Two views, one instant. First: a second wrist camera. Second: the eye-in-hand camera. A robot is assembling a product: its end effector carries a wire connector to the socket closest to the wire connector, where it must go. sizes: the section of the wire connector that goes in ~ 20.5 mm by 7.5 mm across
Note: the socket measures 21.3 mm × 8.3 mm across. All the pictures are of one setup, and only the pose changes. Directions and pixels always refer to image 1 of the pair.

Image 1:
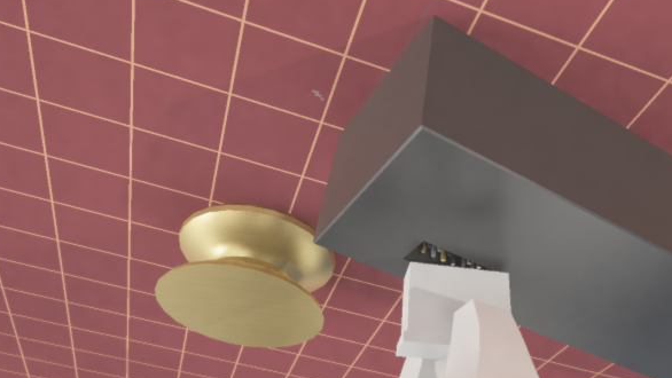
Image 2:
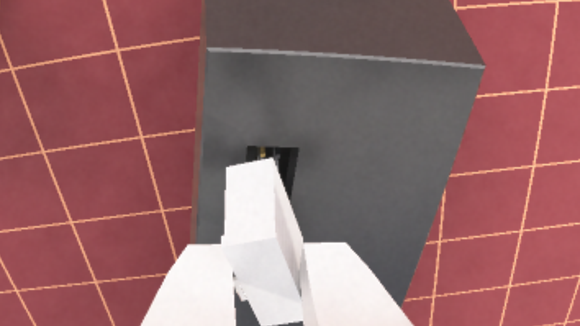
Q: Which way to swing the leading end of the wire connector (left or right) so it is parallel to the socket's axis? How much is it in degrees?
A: 3° right
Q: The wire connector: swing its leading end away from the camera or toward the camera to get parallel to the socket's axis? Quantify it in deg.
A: 5° away
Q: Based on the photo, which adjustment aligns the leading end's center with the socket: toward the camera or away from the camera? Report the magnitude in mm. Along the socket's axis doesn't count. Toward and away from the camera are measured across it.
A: 0 mm
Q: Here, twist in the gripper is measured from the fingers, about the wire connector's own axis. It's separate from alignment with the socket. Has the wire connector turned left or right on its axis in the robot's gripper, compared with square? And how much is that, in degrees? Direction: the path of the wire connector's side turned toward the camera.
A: 18° left
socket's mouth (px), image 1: x=455, y=268

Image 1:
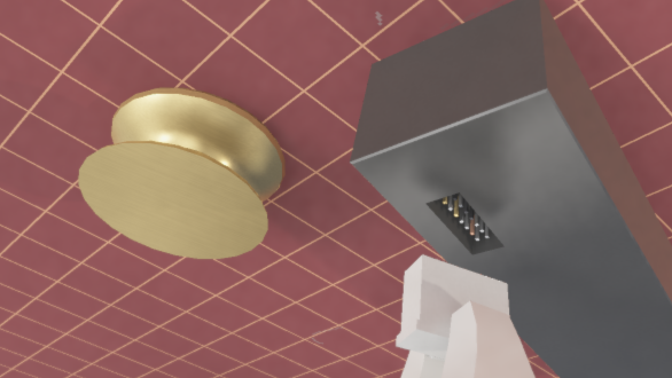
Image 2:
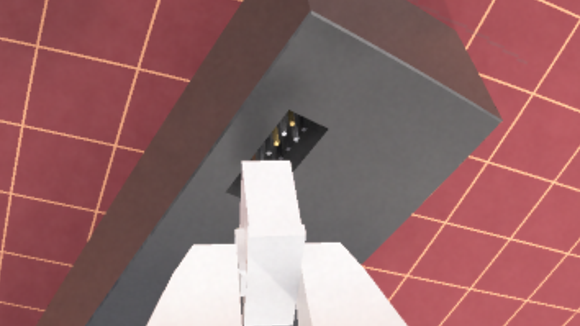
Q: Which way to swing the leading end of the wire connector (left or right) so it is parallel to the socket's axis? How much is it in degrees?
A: 3° right
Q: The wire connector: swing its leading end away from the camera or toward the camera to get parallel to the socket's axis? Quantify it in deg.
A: 0°
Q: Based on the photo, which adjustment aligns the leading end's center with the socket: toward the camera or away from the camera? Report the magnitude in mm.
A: 3 mm toward
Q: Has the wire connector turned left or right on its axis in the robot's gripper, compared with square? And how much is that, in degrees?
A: 0°
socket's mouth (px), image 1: x=466, y=225

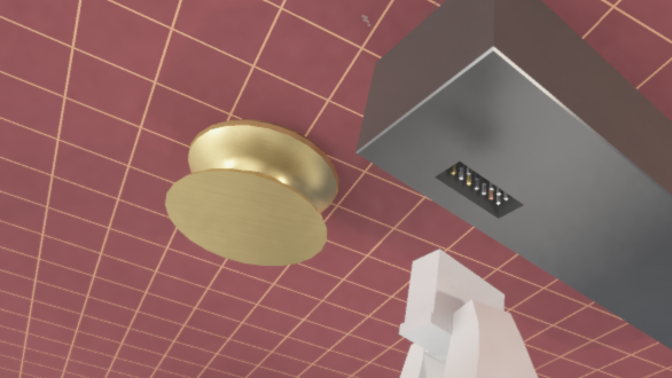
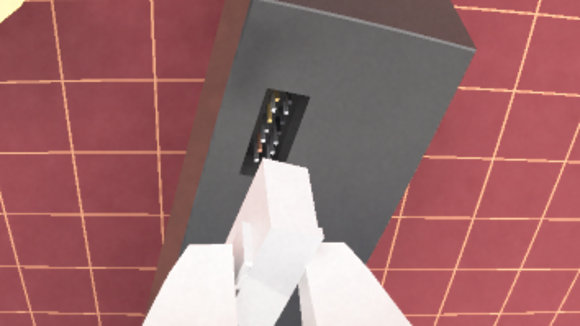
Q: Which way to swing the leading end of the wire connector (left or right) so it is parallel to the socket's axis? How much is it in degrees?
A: 1° left
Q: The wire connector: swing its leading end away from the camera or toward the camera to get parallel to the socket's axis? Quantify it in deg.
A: 2° toward
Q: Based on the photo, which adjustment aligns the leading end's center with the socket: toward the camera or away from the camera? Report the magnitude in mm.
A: 1 mm toward
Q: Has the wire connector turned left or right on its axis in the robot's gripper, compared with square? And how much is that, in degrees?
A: 17° right
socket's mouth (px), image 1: x=480, y=191

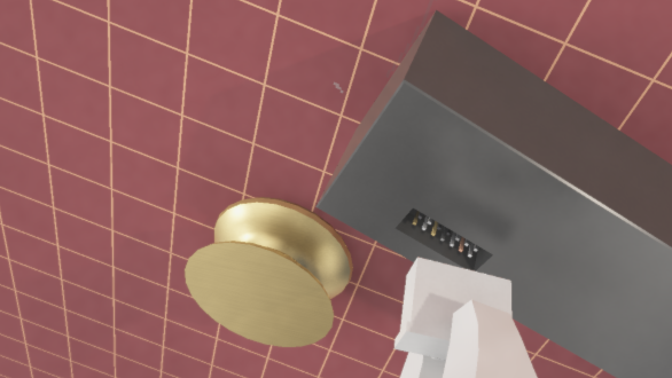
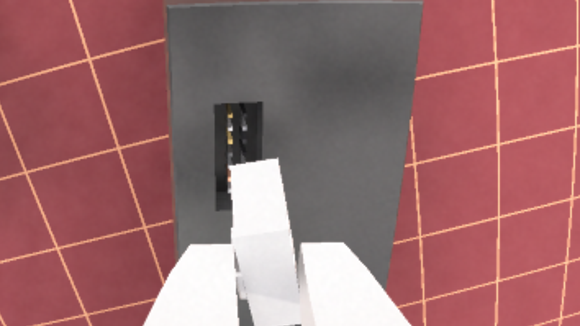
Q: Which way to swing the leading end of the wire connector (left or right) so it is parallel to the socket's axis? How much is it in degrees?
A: 8° right
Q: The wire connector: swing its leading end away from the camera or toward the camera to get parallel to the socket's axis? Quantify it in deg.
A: 8° away
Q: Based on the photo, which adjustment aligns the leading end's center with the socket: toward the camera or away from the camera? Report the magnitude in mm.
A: 1 mm away
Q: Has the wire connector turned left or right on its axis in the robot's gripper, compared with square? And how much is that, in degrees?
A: 11° left
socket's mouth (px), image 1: x=444, y=241

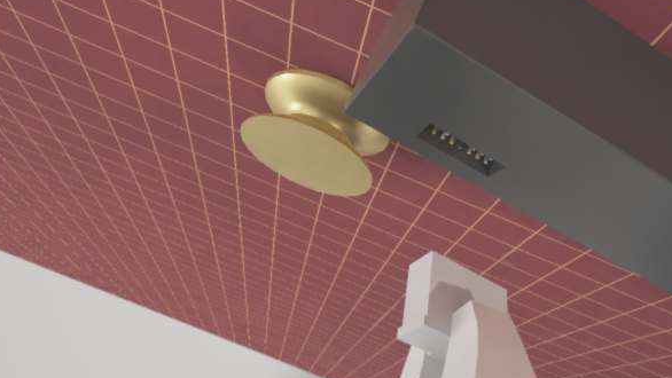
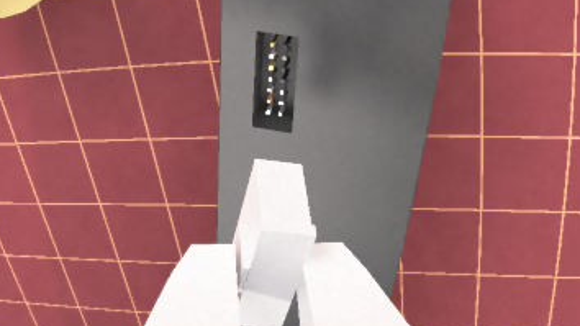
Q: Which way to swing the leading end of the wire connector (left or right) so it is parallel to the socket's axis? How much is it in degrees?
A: 12° right
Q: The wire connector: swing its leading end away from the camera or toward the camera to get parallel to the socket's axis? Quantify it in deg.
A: 14° toward
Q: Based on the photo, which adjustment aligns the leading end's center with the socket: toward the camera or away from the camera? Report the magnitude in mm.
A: 2 mm away
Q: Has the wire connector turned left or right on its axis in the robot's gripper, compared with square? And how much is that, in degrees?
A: 10° right
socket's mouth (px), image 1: x=460, y=151
